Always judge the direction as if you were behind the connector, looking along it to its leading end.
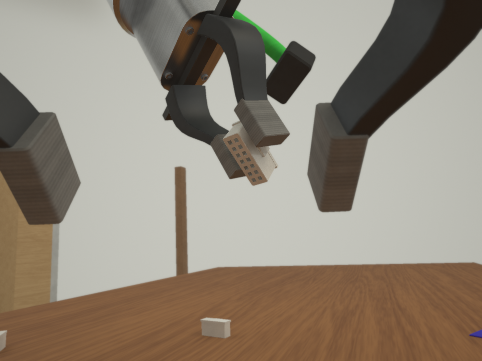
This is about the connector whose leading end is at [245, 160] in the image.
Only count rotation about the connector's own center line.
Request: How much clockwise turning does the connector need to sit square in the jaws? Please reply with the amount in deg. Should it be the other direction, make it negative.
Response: 25

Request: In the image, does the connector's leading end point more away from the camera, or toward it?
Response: toward
